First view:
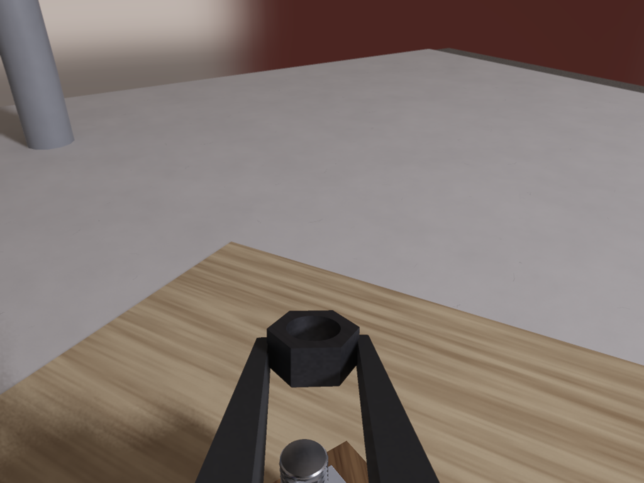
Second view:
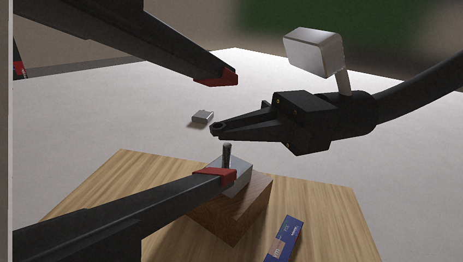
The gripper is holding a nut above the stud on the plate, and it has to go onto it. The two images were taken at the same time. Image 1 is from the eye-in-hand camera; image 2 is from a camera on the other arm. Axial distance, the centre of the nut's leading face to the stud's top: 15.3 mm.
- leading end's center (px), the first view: (312, 365)
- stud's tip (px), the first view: (303, 457)
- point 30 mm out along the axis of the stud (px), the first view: (299, 338)
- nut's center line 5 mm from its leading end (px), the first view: (313, 343)
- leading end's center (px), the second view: (218, 132)
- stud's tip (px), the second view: (227, 144)
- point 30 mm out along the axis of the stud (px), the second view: (229, 119)
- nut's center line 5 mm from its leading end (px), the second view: (218, 128)
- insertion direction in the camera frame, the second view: [-0.07, 0.88, 0.48]
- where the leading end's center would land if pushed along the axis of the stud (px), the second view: (218, 144)
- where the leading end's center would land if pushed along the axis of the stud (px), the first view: (314, 419)
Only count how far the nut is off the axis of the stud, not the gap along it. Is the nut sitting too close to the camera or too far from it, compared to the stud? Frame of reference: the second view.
Too close
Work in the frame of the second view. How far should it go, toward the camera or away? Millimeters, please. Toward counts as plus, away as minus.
-1.5 mm
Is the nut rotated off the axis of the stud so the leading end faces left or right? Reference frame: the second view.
right
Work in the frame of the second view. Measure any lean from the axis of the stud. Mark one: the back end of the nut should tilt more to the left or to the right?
right
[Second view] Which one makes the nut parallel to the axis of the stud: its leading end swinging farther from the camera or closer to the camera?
closer
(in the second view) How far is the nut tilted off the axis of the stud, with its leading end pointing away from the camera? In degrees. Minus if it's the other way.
2
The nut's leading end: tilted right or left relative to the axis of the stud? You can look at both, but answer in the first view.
left
